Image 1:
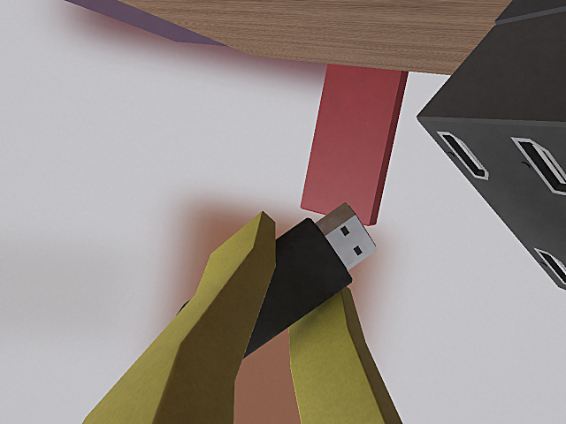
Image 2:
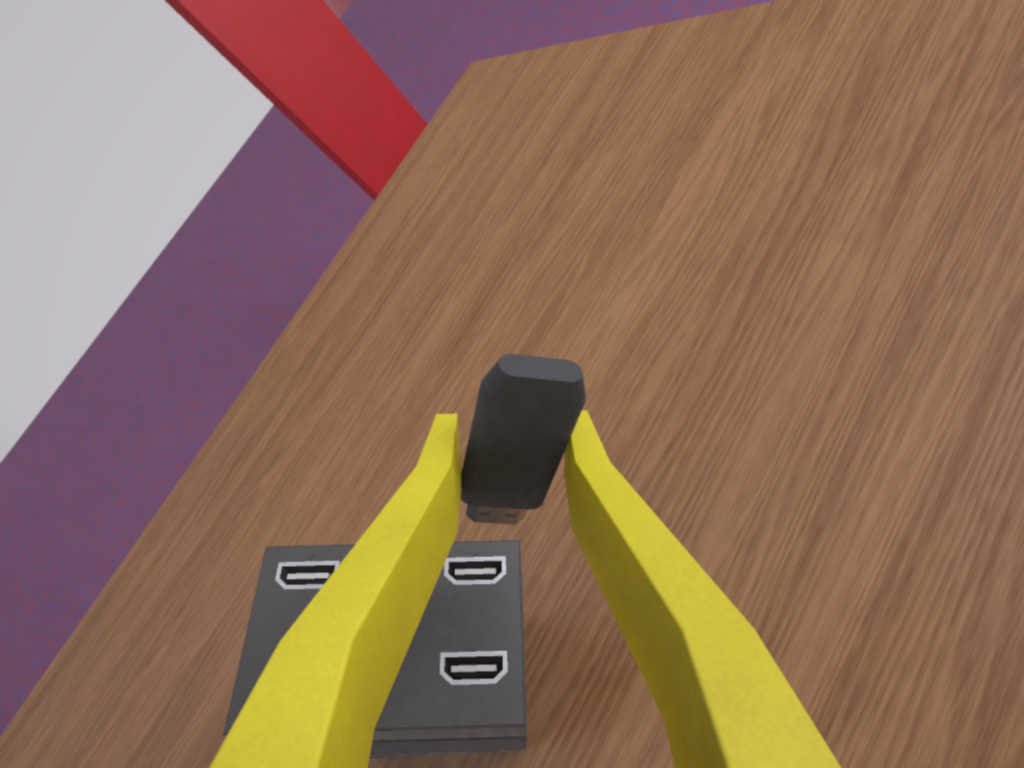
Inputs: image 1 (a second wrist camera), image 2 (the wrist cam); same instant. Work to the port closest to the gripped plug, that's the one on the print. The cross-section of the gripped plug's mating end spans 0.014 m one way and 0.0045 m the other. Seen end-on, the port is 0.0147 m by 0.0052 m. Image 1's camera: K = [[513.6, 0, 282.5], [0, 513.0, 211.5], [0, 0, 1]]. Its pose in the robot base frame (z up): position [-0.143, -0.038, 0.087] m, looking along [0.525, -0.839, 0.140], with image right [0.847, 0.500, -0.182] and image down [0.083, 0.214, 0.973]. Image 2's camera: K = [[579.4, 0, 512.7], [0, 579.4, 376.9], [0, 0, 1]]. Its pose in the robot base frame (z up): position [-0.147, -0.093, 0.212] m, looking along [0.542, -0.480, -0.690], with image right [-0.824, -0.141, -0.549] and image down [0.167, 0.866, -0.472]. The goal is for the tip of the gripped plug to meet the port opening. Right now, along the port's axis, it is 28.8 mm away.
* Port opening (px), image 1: (465, 156)
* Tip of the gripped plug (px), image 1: (363, 227)
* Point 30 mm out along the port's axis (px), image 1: (385, 252)
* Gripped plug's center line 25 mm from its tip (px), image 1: (276, 288)
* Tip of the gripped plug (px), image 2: (494, 515)
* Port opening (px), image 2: (475, 570)
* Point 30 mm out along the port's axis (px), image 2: (466, 531)
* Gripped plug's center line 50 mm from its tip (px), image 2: (540, 368)
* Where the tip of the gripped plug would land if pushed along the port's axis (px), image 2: (498, 555)
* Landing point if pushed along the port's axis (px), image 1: (440, 136)
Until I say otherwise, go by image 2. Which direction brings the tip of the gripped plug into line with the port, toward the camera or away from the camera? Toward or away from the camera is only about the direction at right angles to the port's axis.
Toward
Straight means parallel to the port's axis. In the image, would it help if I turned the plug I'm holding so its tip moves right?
Yes
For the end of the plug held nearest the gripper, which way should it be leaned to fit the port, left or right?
left
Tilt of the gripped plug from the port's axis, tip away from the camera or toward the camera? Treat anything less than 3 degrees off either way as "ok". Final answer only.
Toward
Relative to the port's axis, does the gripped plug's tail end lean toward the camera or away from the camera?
Away
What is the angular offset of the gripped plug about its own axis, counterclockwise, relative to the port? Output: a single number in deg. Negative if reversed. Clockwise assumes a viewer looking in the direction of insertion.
0.0
